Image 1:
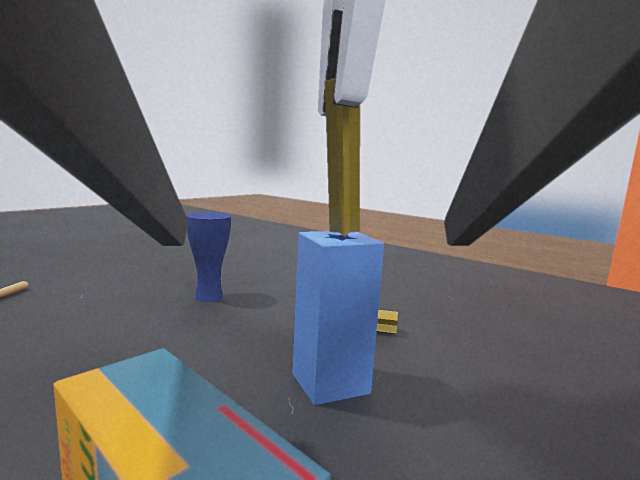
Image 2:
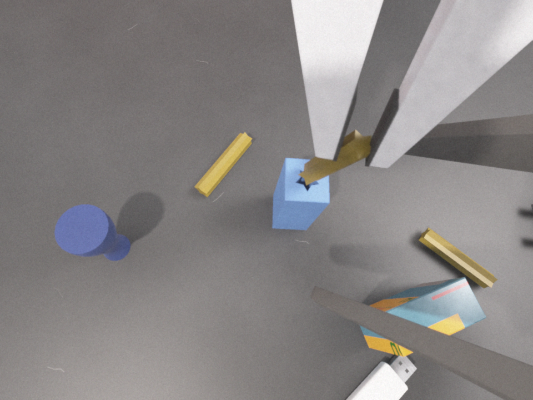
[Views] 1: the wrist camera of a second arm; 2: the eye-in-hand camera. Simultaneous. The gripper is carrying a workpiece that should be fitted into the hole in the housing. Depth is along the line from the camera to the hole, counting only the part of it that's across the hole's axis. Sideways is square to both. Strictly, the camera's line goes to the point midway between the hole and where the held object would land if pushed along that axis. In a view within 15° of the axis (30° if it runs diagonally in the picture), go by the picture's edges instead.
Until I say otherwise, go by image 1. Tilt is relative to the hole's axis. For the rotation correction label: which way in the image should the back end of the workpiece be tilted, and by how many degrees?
Right, 4°
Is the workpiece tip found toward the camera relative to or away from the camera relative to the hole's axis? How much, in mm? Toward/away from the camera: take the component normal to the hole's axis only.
Away, 1 mm
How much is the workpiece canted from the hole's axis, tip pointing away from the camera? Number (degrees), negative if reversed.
13
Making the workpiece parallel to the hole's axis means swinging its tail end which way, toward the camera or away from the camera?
Away
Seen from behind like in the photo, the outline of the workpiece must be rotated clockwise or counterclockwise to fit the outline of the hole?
counterclockwise
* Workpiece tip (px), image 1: (344, 229)
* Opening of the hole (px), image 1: (339, 237)
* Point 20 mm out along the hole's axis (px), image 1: (343, 181)
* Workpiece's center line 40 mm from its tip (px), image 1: (343, 115)
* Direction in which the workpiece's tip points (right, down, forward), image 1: [0.04, 0.90, 0.43]
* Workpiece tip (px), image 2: (308, 174)
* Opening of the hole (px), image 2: (307, 179)
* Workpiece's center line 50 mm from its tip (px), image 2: (360, 145)
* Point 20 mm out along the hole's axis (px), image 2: (316, 163)
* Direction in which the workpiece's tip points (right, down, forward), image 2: [-0.25, 0.14, 0.96]
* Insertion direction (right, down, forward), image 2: [-0.09, 0.32, 0.94]
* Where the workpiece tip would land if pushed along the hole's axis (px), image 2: (307, 176)
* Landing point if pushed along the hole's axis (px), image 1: (344, 236)
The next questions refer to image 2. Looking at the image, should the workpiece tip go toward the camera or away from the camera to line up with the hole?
Toward
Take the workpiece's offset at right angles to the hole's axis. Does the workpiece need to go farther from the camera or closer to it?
Closer to the camera, by 2 mm.
